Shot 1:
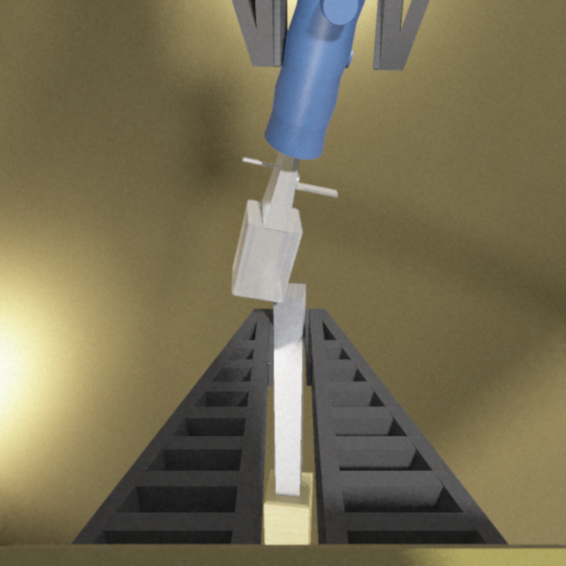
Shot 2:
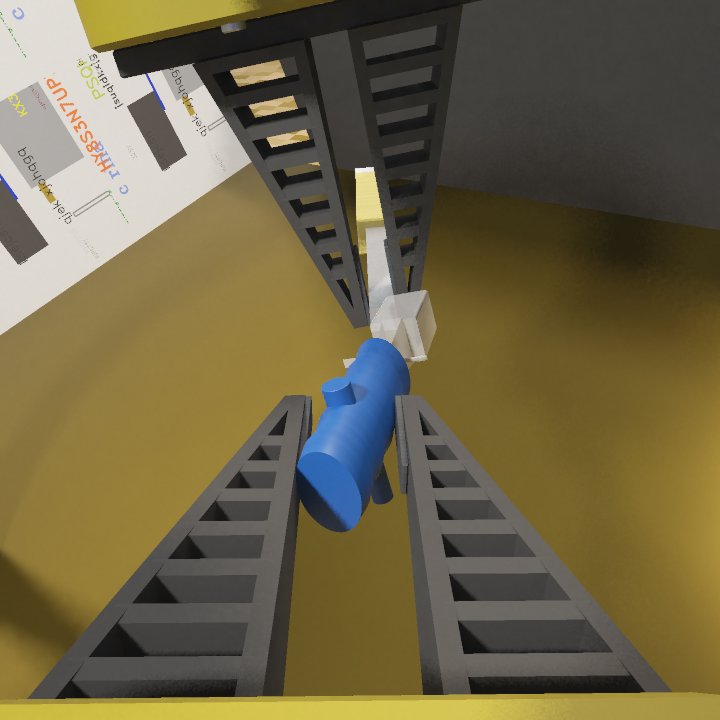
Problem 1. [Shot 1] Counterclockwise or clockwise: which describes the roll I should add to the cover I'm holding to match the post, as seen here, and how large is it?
Clockwise, 11°.
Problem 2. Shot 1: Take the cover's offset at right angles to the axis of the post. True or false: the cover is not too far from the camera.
True
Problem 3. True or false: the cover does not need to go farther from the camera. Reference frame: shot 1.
False
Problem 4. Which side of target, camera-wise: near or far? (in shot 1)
Near.
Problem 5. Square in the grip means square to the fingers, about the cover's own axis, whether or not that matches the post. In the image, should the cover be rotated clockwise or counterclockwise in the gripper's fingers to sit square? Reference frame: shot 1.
clockwise
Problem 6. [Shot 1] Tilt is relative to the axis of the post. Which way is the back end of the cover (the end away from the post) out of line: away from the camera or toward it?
Toward it
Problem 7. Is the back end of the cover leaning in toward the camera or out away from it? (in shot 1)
toward
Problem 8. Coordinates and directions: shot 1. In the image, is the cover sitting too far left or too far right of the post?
Left
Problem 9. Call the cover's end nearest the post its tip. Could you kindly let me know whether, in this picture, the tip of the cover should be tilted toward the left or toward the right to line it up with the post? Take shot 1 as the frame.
The tip should be tilted toward the right.
